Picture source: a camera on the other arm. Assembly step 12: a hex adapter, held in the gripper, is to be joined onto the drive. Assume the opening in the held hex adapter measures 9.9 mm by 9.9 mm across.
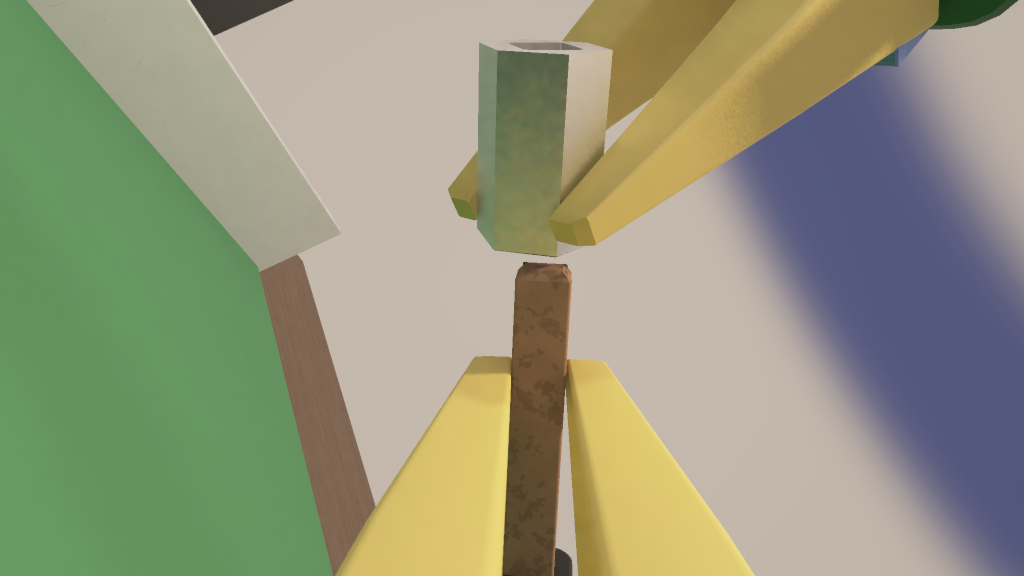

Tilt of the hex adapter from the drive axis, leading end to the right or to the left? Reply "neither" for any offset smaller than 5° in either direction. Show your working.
Leading end at (535,235)
30 mm back along its center line: (544,59)
If it were straight, that would be at (544,58)
The difference has a component of 0.0 px to the right
At about 6.13 px/mm, that's 0.0 / 6.13 = 0.0 mm
Its back end leans asin(0.0 / 30) = 0° that way
So: neither
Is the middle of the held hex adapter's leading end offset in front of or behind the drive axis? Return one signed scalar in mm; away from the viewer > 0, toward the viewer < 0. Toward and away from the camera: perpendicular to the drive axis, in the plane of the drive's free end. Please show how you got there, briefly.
Leading end at (535,235), drive at (544,266)
Gap along the axis ≈ 4.7 mm
Pushed straight on, it lands at (534,261)
Its miss has a component of 4.4 px away from the viewer
Scale that way ≈ 1.12 px/mm
Offset = 4.4 / 1.12 = 3.9 mm
So: 3.9
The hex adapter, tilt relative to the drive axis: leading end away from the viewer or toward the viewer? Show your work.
If it were straight, the hex adapter would be seen about 81° from end-on
It's seen about 70° from end-on
Its back end leans 81 - 70 = 11° toward the viewer, so its leading end points away from the viewer
So: away
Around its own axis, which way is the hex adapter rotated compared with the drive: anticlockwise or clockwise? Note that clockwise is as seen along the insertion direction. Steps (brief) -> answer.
Across its leading end, its midline runs from (484,239) to (584,232)
Matched to the drive, that would run from (483,232) to (588,238)
So it's rolled about 22° anticlockwise
So: anticlockwise
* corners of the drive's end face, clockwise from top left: (523,261), (567,263), (567,272), (520,270)
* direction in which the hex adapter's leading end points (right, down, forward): [-0.03, 0.91, 0.41]
